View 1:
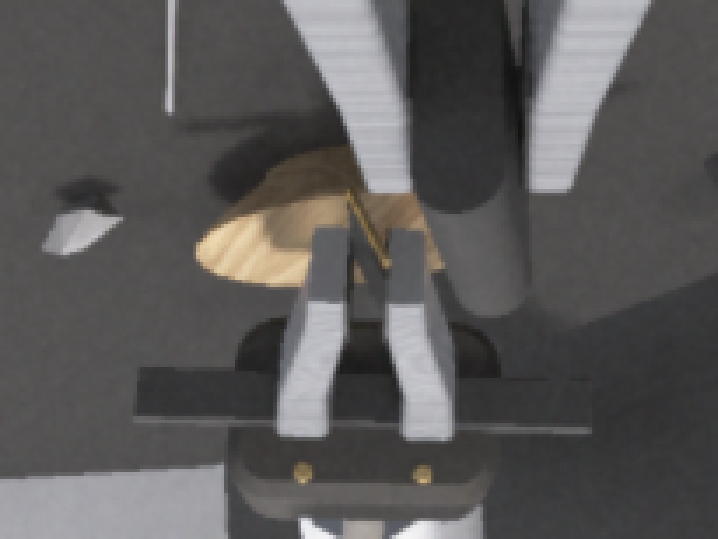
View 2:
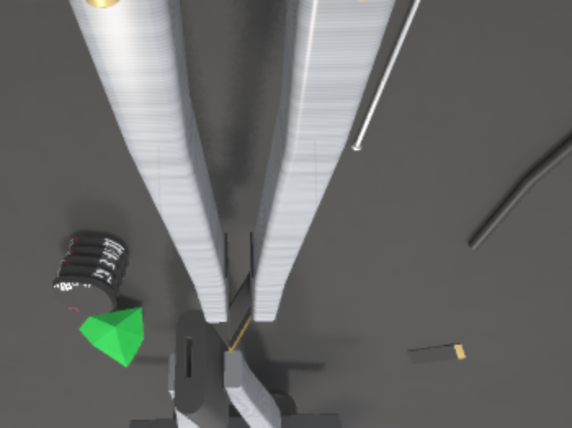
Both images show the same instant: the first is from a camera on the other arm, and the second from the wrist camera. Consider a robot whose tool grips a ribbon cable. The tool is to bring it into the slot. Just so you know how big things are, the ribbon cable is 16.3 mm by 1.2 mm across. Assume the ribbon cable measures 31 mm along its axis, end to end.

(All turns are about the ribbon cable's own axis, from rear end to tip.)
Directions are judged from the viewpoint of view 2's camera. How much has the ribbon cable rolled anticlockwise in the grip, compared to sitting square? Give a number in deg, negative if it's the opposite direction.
-28
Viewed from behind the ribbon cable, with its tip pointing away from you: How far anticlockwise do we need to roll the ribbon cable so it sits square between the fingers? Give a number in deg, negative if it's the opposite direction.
28
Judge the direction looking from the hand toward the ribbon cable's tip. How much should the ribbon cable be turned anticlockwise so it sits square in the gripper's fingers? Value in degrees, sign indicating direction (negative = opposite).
28
